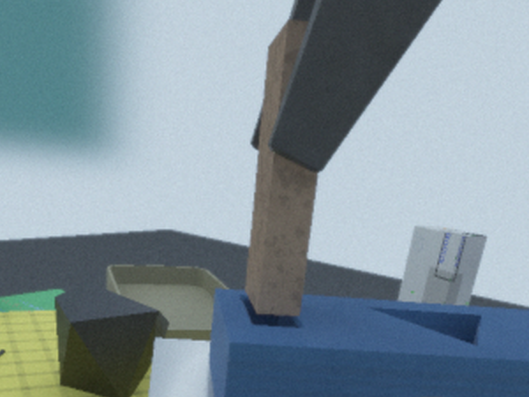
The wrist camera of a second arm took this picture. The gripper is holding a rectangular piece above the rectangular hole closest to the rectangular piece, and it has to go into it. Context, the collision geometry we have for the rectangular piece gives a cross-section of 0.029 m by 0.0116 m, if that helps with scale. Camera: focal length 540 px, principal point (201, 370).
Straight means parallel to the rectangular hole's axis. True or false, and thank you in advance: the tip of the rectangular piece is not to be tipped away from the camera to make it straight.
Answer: False
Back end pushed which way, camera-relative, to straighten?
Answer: Toward the camera.
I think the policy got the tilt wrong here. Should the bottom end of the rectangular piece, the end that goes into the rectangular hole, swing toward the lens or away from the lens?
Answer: away
